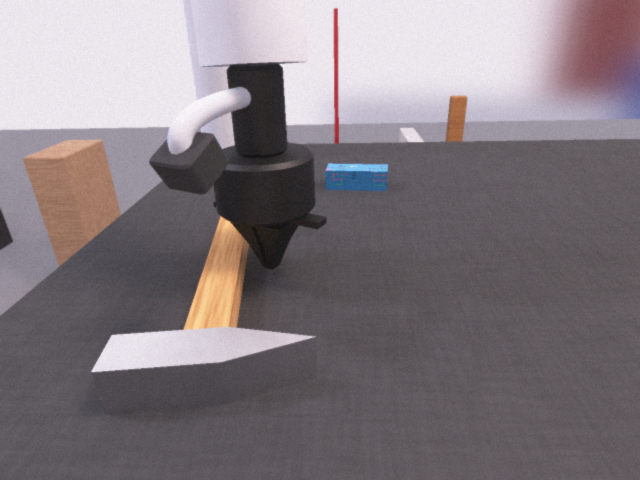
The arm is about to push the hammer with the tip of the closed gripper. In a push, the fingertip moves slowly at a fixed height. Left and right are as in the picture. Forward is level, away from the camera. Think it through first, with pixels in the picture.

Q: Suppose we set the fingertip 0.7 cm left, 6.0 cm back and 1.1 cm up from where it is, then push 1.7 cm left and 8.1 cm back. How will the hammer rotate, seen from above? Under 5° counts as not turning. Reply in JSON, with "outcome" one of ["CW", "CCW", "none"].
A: Center of mass: (198, 352)
Path: (253, 294) to (204, 373)
Looking along the push, its line passes 1.3 cm left of the center of mass.
Pushing on the left turns it clockwise.
Answer: {"outcome": "CW"}
